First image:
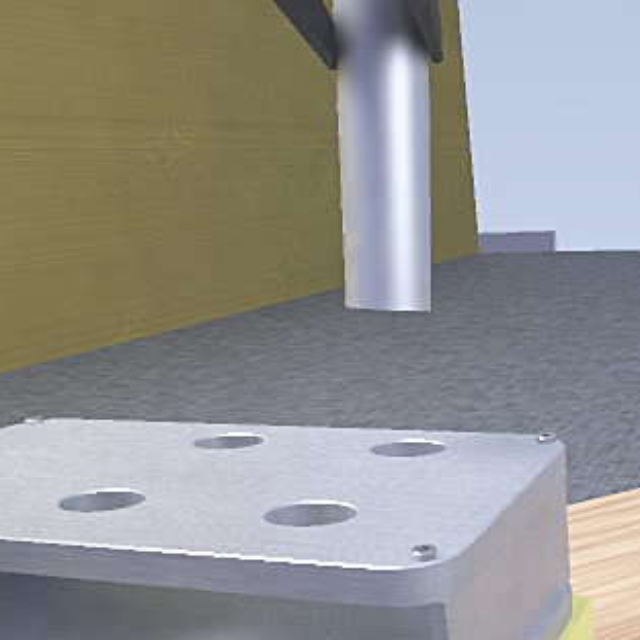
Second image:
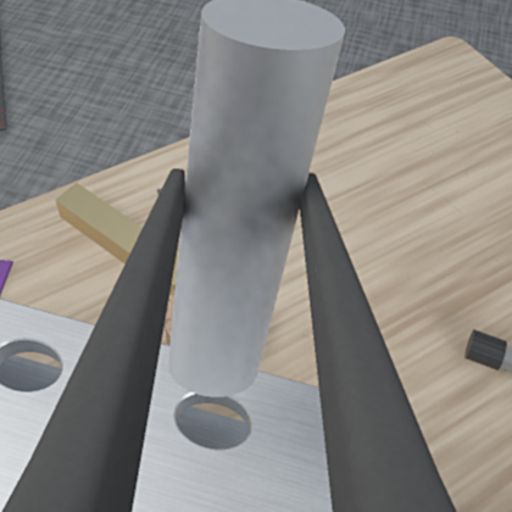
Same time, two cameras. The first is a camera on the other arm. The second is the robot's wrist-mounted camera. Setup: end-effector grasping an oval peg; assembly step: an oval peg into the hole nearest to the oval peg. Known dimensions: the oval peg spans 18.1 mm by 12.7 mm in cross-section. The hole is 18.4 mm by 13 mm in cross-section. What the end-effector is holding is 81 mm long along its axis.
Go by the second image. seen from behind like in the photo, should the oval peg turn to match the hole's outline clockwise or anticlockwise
clockwise

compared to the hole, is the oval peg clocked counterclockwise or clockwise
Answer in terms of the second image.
counterclockwise

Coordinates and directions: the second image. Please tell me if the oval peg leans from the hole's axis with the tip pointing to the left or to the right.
Left

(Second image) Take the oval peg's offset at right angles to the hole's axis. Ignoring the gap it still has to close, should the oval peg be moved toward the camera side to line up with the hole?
No

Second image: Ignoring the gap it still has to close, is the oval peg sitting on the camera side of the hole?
Yes

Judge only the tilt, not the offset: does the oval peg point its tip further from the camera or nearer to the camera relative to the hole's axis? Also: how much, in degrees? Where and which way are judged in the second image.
Nearer, 6°

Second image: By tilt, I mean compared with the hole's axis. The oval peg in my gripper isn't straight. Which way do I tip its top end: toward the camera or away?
Toward the camera.
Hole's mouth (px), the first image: (408, 448)
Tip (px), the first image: (388, 308)
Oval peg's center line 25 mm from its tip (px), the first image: (385, 178)
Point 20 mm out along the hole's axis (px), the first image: (396, 359)
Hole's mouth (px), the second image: (212, 419)
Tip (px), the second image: (213, 367)
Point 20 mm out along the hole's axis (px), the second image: (212, 383)
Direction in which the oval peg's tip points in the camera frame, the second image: [-0.12, 0.74, 0.66]
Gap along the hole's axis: 30.9 mm
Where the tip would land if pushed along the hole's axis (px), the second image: (213, 425)
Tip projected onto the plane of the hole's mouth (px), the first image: (407, 449)

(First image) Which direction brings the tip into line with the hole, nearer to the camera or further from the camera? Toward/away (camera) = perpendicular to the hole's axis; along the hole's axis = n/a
Further
